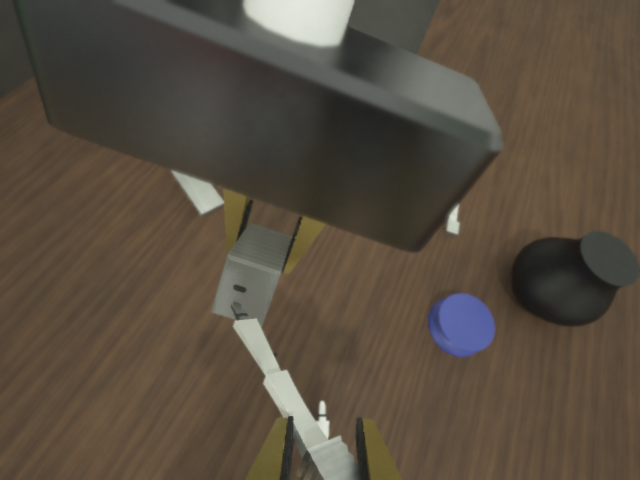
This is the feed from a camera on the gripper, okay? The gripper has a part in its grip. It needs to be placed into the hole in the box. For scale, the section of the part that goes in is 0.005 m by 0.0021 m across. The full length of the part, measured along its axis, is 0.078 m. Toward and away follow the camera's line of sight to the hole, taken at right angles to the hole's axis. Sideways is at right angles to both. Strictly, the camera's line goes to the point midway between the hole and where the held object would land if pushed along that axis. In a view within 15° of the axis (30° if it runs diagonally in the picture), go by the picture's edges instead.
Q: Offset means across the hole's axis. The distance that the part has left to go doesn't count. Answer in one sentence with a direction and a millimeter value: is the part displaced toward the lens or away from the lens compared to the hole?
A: It is displaced 4 mm away from the lens.
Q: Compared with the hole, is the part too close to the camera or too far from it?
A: Too far
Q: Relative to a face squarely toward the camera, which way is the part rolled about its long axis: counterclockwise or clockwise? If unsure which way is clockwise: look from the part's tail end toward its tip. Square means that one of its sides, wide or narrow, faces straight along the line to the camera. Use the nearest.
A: Clockwise
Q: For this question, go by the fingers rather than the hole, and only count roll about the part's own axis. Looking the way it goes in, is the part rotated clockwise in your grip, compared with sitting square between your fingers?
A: Yes
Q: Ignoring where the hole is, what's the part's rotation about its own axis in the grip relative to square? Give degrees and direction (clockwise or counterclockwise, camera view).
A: 22.3° clockwise
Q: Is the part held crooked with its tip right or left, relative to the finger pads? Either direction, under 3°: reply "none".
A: Left
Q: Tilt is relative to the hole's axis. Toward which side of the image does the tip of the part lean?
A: Left
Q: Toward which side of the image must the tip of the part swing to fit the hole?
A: Right
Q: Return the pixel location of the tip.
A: [234, 302]
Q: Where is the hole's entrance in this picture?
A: [239, 288]
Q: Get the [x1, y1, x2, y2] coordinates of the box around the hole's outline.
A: [232, 284, 246, 292]
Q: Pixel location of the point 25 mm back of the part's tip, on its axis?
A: [258, 346]
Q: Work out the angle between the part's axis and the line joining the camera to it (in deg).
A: 43.5
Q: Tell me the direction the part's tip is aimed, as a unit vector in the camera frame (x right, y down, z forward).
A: [-0.52, -0.47, 0.71]
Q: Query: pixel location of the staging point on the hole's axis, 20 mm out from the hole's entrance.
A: [225, 316]
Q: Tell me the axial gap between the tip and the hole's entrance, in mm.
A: 5
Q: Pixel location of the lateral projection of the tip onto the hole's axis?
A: [236, 295]
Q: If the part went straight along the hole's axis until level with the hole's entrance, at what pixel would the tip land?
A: [237, 296]
